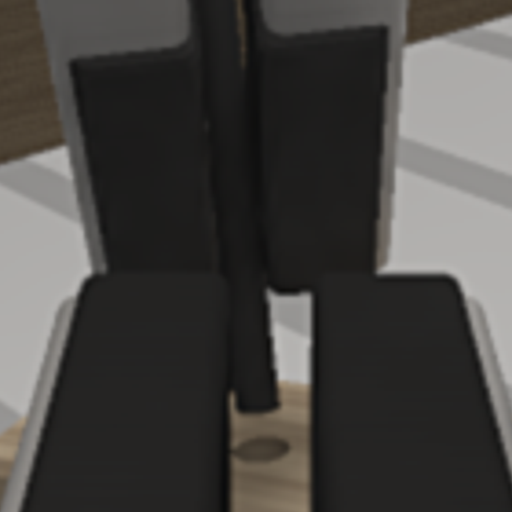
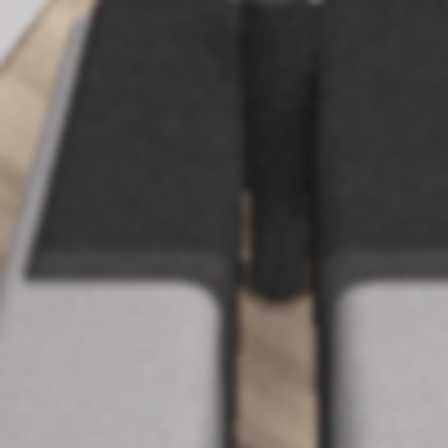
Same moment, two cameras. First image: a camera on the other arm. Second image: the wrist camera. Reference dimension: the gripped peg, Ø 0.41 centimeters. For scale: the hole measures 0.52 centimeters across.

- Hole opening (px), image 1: (261, 449)
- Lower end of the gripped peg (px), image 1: (258, 408)
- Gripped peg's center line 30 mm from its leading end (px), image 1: (220, 74)
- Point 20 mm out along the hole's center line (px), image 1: (240, 243)
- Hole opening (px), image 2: (277, 277)
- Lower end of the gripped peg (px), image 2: (278, 277)
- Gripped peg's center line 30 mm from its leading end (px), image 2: (275, 57)
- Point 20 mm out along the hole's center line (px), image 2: (277, 187)
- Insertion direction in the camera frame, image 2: [0.00, 0.39, 0.92]
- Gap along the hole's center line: 5 mm
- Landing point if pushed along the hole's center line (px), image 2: (278, 296)
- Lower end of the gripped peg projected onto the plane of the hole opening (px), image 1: (263, 456)
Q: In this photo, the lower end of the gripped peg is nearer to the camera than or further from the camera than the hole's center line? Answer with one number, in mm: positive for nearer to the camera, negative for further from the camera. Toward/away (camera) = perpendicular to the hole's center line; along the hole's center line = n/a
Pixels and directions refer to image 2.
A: 1
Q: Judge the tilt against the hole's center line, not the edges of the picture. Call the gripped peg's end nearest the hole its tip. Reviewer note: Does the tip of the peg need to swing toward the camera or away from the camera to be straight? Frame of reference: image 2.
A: The tip needs to swing 8.1° away from the camera.
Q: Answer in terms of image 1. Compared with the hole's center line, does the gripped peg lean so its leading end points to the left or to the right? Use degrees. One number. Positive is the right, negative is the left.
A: 0.4
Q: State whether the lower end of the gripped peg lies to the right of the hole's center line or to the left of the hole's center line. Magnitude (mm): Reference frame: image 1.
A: 0 mm
